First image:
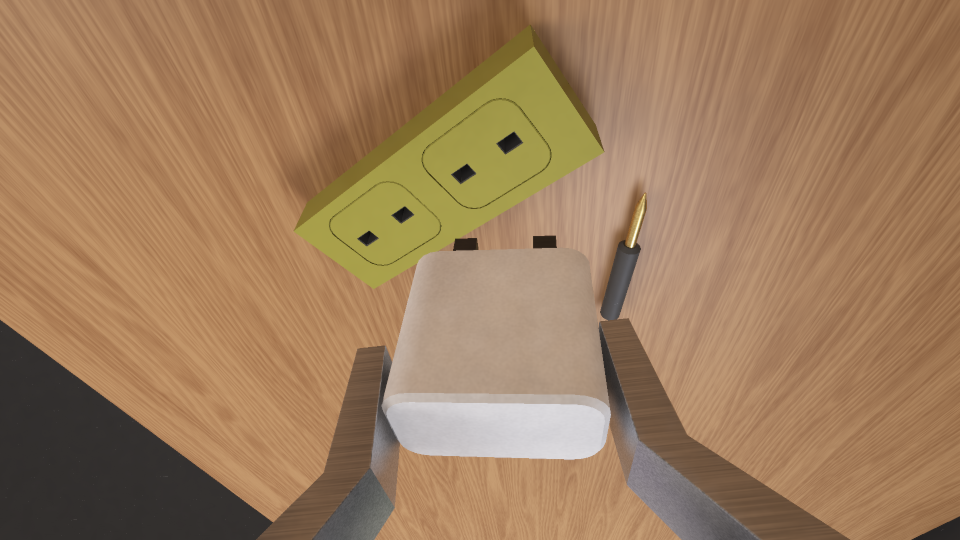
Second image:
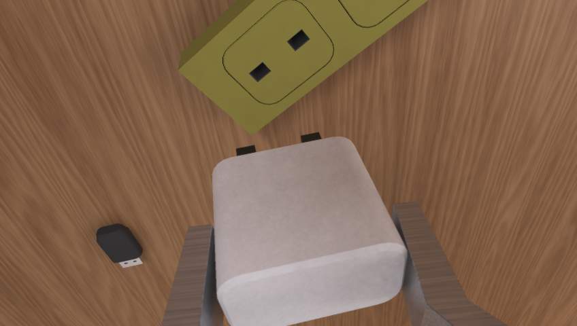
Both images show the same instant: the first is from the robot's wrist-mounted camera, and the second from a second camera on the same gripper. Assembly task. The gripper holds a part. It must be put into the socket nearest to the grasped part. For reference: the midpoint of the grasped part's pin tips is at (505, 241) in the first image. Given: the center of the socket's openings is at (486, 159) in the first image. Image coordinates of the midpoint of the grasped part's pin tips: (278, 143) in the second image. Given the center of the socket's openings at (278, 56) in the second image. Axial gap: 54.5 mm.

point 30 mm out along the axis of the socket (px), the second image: (287, 89)

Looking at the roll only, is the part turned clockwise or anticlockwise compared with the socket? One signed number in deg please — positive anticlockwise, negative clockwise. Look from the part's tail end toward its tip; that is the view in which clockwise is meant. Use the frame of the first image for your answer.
-32

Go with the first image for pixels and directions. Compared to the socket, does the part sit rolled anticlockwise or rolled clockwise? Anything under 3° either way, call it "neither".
clockwise
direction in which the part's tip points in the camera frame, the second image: [-0.18, -0.63, 0.75]

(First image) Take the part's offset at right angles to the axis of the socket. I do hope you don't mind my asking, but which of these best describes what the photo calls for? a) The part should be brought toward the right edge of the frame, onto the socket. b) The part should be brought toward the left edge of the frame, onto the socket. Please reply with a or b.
b

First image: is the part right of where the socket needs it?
yes
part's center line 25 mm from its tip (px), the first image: (501, 307)

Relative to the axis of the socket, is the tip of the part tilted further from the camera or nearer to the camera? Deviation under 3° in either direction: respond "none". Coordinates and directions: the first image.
none
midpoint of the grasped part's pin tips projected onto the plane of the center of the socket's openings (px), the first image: (502, 142)
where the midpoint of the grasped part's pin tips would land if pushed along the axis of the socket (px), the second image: (265, 72)
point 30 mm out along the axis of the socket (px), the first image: (484, 207)

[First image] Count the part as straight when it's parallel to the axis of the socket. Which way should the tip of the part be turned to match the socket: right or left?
Left

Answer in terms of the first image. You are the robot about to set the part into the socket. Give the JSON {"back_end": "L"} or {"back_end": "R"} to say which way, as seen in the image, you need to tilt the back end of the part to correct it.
{"back_end": "R"}
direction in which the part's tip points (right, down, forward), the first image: [0.07, -0.70, 0.71]

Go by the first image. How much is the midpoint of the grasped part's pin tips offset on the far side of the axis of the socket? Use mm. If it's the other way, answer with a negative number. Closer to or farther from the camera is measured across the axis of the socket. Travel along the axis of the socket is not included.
-7.0

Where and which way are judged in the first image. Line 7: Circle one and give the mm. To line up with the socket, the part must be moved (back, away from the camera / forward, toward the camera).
Back, away from the camera, 7.0 mm
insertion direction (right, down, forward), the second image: [-0.13, -0.62, 0.77]

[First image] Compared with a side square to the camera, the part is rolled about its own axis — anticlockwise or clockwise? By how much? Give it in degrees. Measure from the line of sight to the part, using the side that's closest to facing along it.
6° anticlockwise
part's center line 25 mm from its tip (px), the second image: (291, 195)

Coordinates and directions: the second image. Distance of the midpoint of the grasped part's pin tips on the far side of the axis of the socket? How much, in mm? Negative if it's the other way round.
6.1

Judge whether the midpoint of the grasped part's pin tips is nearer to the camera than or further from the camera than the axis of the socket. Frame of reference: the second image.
further
